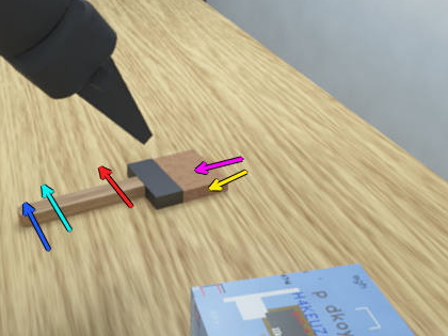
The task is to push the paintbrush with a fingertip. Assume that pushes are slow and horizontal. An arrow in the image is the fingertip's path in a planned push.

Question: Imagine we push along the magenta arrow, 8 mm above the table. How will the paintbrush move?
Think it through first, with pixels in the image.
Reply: The push goes from (241, 158) to (197, 170).
In the image, it goes mostly left.
The center of mass is at (145, 185).
The push's line passes through the center of mass.
Pushing left, through the center of mass, slides it with almost no turn.
Answer: It slides along with almost no turn.
